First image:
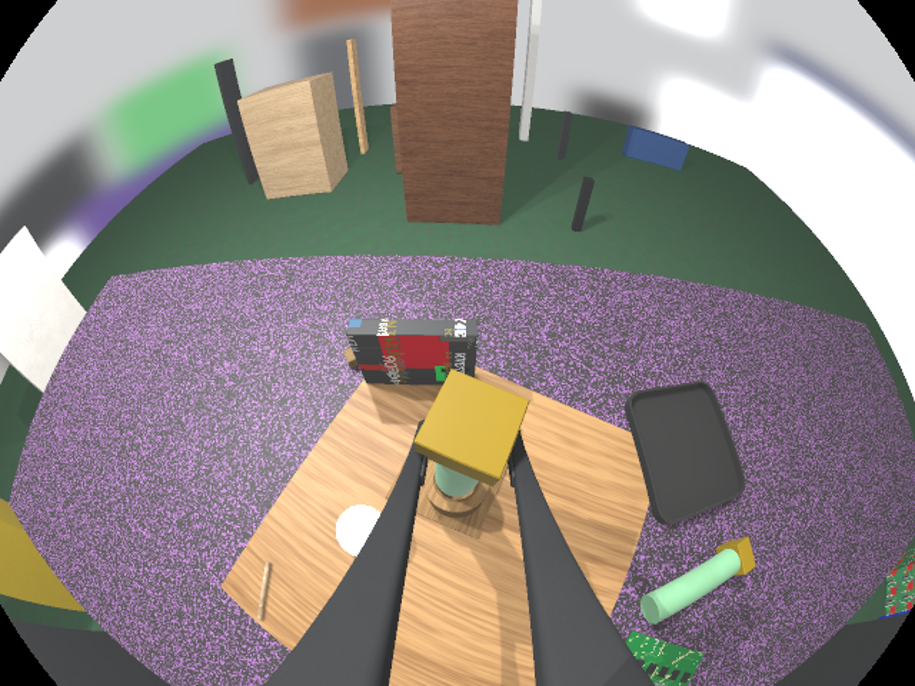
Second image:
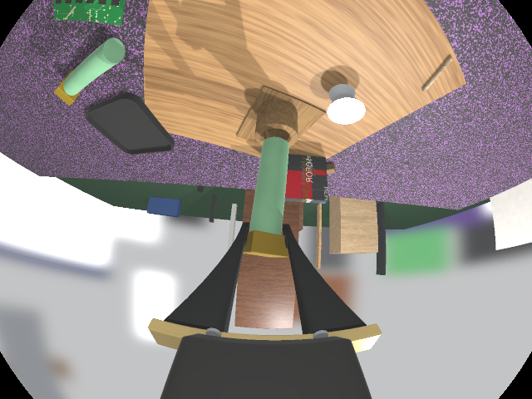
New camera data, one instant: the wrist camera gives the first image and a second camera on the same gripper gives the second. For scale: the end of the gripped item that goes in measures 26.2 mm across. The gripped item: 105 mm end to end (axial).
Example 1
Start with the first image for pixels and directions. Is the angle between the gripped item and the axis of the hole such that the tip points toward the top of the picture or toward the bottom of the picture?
Up
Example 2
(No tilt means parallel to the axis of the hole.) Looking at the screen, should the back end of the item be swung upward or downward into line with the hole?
upward
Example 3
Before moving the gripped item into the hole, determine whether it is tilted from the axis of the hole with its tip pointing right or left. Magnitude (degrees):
3 degrees left
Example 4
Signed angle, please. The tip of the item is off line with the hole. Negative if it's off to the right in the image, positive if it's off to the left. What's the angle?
3°
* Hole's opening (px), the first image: [456, 479]
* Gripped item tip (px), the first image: [456, 476]
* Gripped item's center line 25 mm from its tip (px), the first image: [459, 468]
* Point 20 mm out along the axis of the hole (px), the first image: [456, 472]
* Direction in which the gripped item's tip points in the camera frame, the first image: [-0.06, 0.55, 0.83]
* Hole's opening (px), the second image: [276, 137]
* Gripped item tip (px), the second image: [275, 145]
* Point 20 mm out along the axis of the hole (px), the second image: [275, 154]
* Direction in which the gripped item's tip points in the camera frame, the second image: [0.12, -0.93, 0.34]
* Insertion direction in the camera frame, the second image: [0.07, -0.95, 0.29]
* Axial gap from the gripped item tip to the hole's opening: 9.5 mm
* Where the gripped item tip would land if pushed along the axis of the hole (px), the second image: [276, 137]
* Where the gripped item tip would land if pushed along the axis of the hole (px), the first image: [456, 479]
